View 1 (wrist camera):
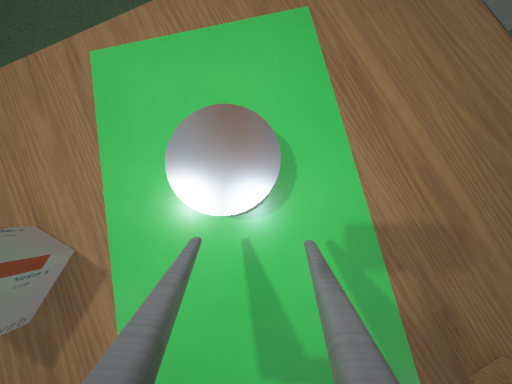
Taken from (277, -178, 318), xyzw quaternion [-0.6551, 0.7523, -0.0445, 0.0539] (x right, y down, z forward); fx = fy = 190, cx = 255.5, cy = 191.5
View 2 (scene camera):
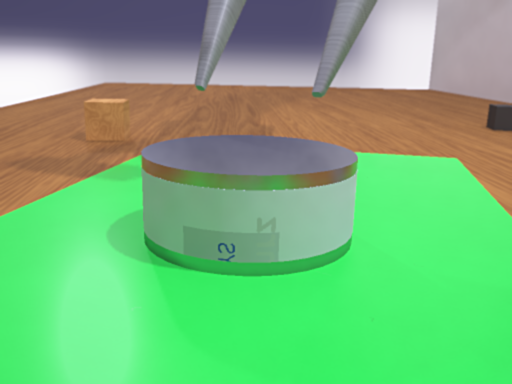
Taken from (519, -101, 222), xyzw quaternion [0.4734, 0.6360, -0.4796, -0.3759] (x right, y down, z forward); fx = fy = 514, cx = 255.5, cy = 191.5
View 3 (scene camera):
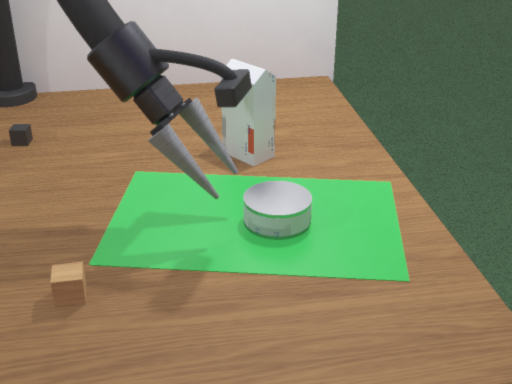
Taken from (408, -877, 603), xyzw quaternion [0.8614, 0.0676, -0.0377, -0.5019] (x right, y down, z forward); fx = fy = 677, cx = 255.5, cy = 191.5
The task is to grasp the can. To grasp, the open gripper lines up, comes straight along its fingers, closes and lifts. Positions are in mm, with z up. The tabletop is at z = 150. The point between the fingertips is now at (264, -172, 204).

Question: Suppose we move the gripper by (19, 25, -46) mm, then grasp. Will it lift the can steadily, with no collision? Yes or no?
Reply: No
